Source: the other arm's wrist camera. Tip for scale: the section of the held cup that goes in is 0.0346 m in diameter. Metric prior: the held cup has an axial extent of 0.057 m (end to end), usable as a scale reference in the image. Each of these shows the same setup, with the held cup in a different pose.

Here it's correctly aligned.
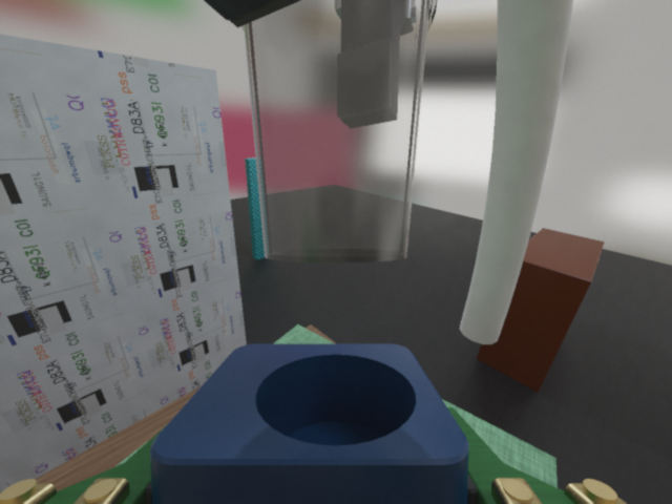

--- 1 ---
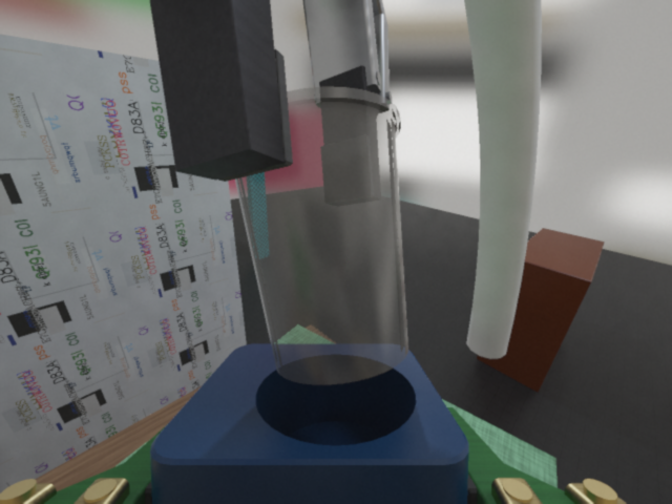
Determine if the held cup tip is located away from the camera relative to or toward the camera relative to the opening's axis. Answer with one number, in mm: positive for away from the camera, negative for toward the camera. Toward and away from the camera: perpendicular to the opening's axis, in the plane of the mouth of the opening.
+2.7
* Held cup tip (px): (341, 352)

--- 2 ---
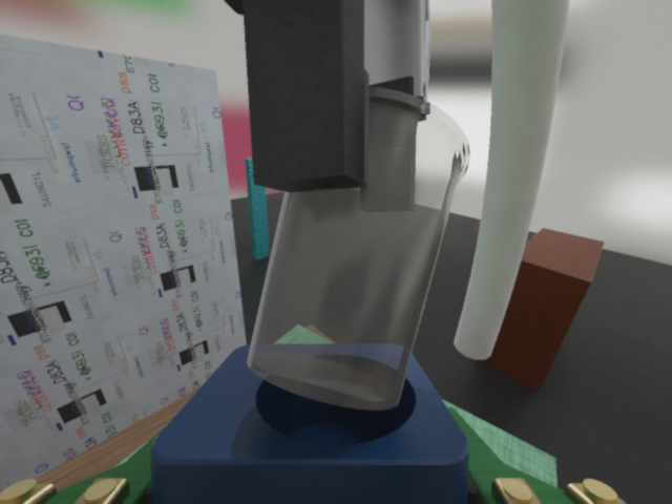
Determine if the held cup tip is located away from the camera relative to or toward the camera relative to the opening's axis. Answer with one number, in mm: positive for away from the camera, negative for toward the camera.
-7.8
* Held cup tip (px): (322, 376)

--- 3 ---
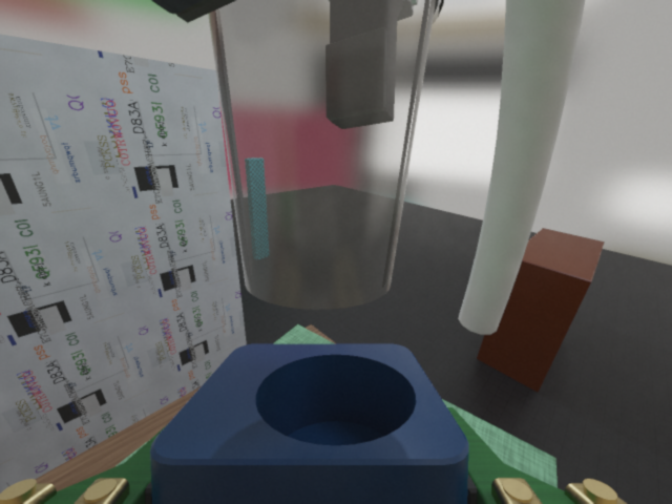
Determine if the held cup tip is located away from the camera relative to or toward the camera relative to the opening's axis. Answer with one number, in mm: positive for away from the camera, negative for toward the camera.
-1.6
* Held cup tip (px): (319, 278)

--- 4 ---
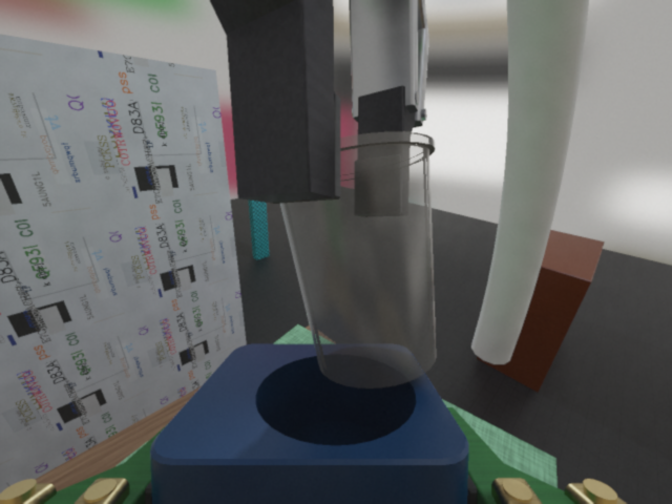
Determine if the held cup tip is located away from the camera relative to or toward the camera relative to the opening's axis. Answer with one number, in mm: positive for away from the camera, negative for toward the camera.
+13.2
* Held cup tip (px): (375, 353)

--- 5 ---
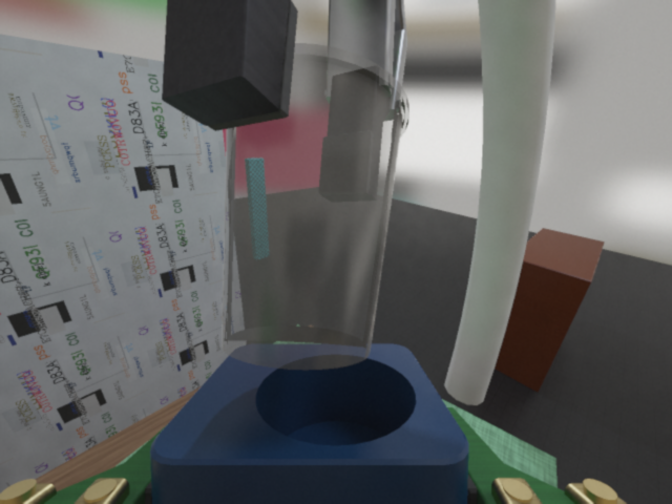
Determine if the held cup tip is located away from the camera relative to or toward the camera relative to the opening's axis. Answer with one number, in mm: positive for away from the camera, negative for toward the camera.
-3.2
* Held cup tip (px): (298, 343)

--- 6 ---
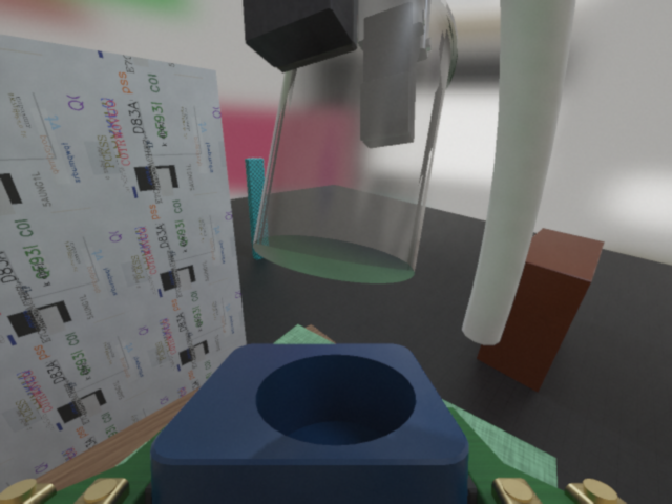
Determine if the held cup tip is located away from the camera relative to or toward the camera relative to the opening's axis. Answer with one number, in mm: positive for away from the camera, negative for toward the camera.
-9.0
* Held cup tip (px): (332, 264)

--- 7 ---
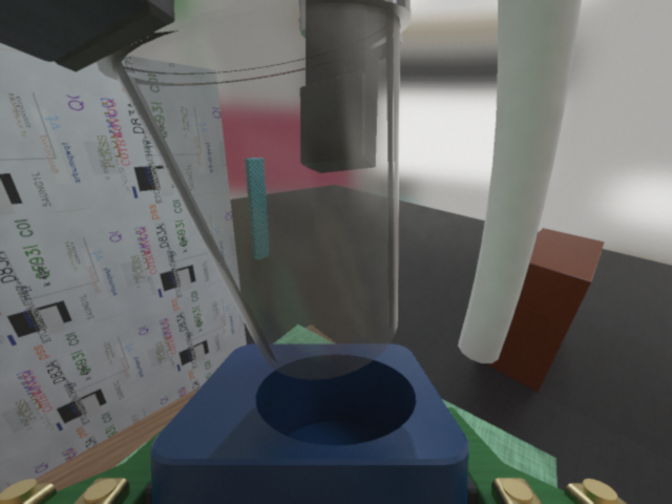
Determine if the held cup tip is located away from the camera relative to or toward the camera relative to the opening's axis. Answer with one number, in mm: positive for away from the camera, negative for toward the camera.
-1.2
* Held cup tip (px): (327, 319)
